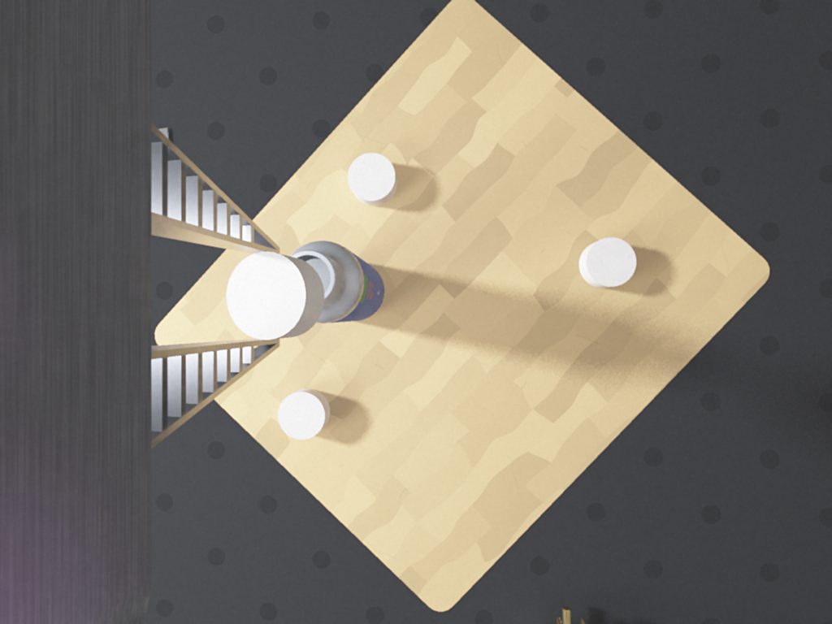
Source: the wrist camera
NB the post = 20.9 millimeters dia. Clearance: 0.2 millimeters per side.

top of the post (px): (307, 277)
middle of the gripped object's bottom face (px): (287, 297)
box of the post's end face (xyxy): [281, 250, 334, 304]
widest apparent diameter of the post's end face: 54 px
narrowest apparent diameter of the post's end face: 53 px
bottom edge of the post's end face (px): (302, 304)
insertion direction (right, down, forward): [0.06, 0.00, 1.00]
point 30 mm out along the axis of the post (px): (281, 270)
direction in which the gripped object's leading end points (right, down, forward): [0.25, 0.00, 0.97]
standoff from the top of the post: 2.4 cm
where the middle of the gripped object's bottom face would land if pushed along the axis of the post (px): (307, 299)
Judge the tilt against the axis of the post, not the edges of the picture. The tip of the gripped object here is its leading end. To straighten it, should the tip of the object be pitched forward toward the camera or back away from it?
The tip should be pitched back away from the camera.
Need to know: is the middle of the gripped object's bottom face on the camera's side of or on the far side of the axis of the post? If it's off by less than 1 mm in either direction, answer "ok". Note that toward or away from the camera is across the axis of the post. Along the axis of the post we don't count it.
camera's side
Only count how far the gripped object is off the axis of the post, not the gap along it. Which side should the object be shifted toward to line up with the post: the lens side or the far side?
the far side
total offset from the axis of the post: 0.8 cm
